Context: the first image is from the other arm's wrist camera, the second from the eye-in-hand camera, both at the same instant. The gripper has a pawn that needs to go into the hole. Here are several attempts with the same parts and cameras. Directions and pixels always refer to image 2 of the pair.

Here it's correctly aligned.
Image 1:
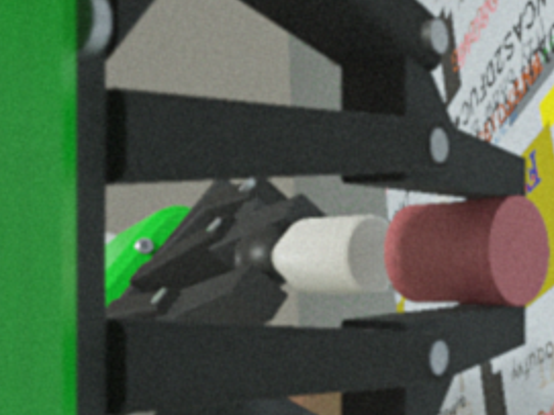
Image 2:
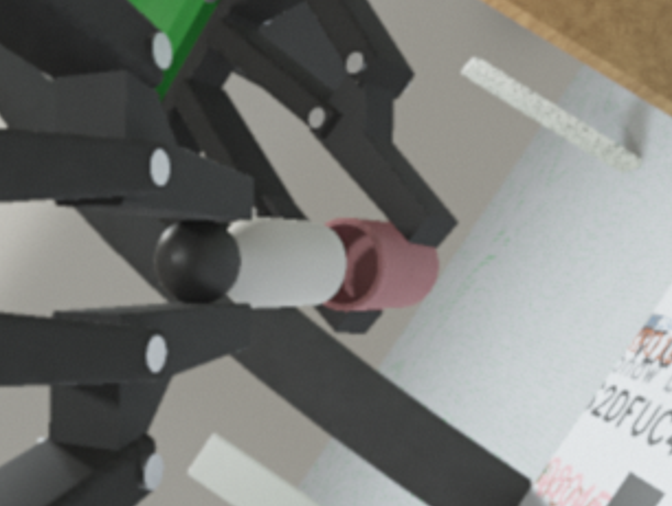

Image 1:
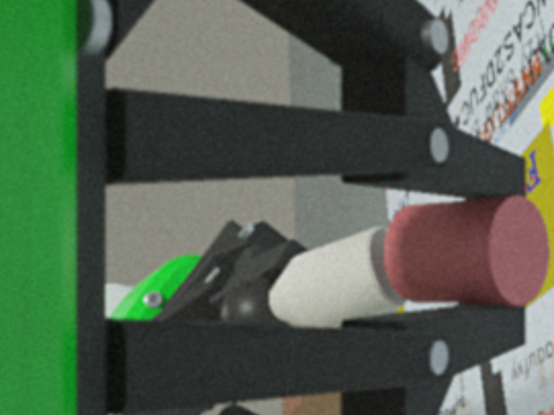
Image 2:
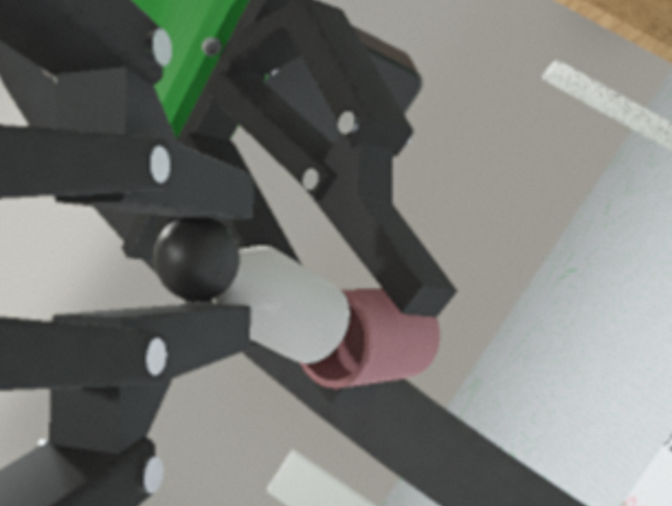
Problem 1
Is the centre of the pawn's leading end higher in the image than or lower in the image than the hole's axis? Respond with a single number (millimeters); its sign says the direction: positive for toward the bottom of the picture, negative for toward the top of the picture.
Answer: -3
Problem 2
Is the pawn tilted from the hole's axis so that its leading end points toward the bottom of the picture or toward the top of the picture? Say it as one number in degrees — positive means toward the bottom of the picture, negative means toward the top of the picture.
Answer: 21
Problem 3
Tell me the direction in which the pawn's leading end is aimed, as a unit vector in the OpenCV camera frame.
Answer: [0.68, 0.38, 0.63]

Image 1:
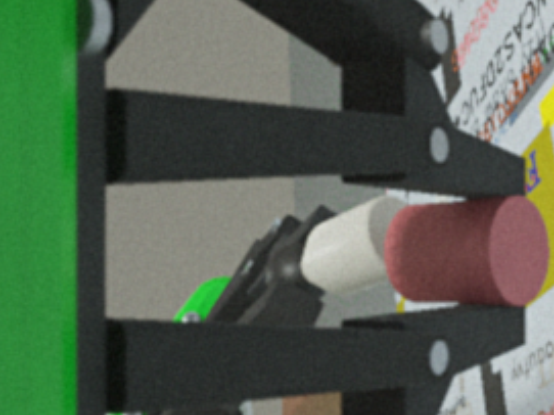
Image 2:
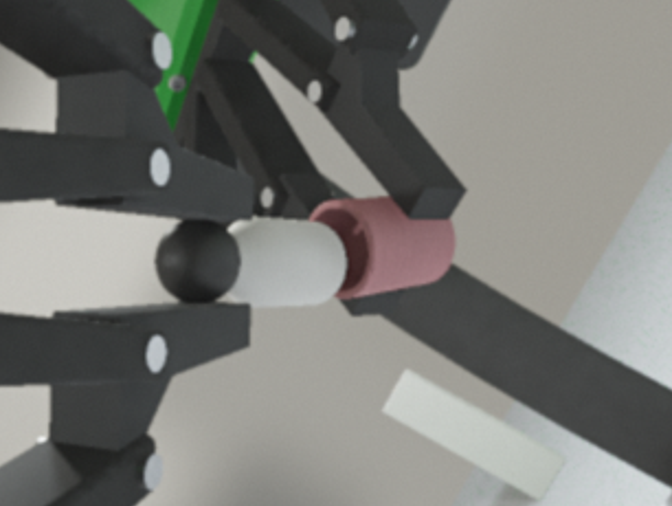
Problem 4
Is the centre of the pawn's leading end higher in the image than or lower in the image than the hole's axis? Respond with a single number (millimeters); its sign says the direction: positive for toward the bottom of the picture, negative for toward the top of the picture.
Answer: 2
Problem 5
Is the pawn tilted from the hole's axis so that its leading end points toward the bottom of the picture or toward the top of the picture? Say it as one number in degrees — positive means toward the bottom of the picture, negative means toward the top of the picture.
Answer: 6
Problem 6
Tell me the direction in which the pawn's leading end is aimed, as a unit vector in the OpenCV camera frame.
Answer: [0.67, 0.02, 0.75]
